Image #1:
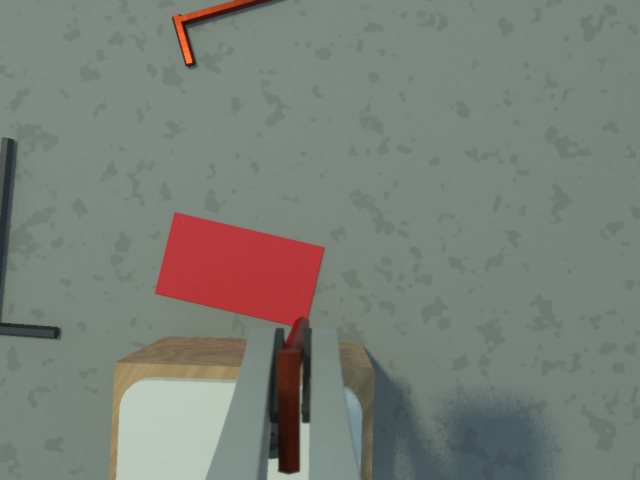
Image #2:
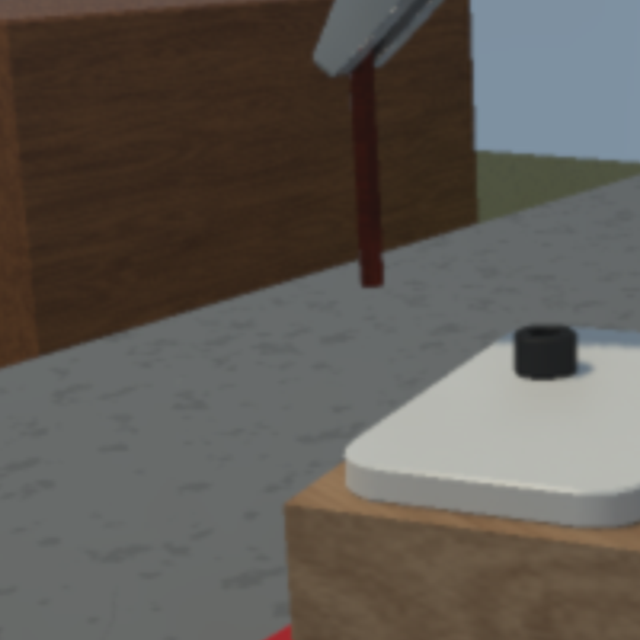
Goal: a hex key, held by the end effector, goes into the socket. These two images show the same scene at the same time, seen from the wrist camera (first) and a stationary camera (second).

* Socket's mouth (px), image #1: (271,442)
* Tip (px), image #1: (302,323)
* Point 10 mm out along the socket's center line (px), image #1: (267,455)
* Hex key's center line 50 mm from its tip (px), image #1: (290,360)
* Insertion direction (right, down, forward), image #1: [0.00, 0.03, 1.00]
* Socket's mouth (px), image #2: (545,331)
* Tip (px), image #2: (372,285)
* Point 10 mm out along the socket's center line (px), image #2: (543,269)
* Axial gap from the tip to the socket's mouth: 3.4 mm
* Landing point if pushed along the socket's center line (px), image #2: (373,305)
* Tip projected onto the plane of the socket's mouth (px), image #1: (302,322)
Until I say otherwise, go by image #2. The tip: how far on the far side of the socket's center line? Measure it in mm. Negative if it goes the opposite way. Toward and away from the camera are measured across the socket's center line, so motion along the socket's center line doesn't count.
21.2
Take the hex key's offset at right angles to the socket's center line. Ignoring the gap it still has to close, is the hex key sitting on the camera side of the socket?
No
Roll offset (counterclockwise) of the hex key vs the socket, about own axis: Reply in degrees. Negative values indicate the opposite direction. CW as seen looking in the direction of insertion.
2.0
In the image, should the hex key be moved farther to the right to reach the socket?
Yes
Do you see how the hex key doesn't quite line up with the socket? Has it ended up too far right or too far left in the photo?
It's ended up too far left.
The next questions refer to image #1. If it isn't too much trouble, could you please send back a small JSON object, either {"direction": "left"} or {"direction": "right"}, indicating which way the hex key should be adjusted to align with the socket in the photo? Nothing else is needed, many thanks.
{"direction": "left"}
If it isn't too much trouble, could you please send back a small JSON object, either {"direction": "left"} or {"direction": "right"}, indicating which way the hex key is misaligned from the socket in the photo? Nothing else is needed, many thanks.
{"direction": "right"}
